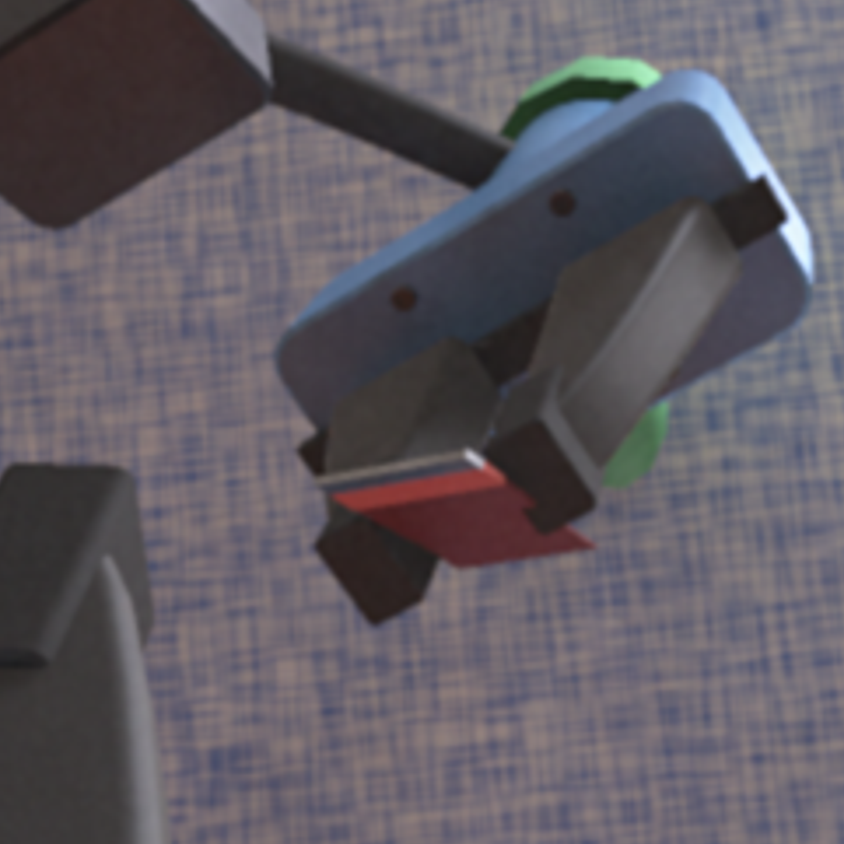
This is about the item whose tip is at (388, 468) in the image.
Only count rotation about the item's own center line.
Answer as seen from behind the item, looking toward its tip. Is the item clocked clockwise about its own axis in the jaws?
No
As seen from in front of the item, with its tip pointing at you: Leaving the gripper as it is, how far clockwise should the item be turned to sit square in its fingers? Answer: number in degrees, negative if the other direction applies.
-18
